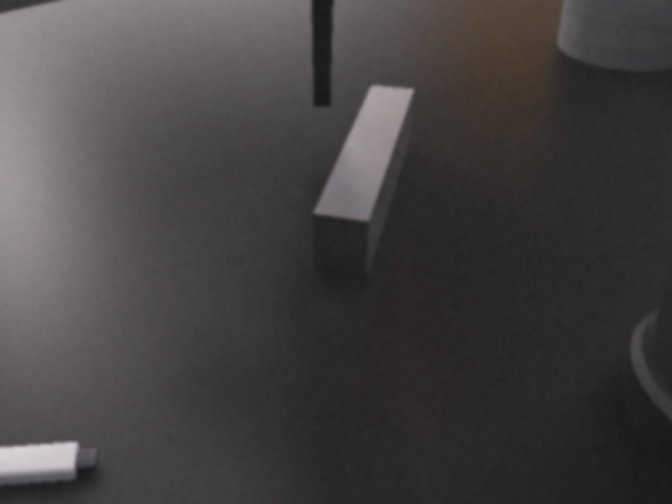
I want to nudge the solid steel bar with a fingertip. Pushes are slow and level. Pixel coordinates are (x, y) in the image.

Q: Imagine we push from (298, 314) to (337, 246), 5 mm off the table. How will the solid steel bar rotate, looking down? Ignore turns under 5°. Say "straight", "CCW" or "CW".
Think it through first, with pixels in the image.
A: In the image, it goes mostly up.
The center of mass is at (369, 170). Projected to the push's height, it's at (368, 188).
The push's line passes through the center of mass.
Pushing up, through the center of mass, slides it with almost no turn.
Answer: straight
